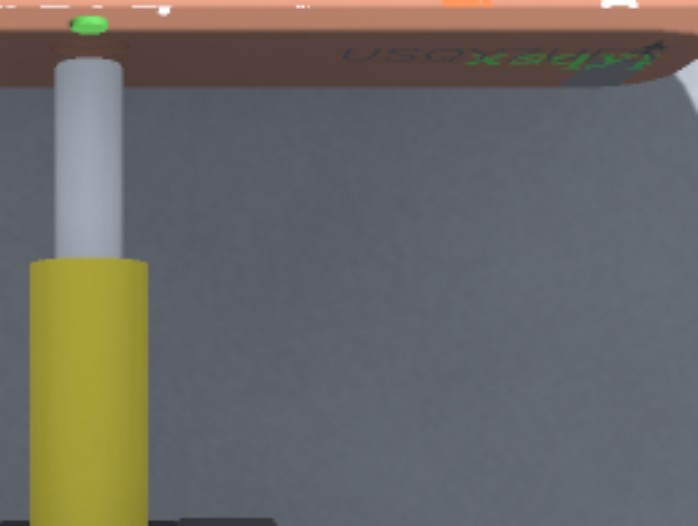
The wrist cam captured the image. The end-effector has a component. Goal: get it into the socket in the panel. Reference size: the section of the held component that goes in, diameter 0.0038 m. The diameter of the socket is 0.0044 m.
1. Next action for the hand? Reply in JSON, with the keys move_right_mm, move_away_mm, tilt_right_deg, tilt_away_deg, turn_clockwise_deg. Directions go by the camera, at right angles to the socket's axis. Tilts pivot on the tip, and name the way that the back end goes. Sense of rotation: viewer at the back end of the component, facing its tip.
{"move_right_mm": 0.0, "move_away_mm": 0.0, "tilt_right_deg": 0, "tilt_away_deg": 0, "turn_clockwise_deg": 0}
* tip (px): (88, 66)
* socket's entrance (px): (89, 46)
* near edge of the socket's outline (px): (89, 35)
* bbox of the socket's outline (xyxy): [51, 36, 127, 56]
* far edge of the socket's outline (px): (89, 56)
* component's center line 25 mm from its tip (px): (88, 504)
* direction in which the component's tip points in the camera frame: [0.00, -1.00, -0.04]
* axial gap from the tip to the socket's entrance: 1.1 mm
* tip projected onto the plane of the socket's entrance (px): (88, 46)
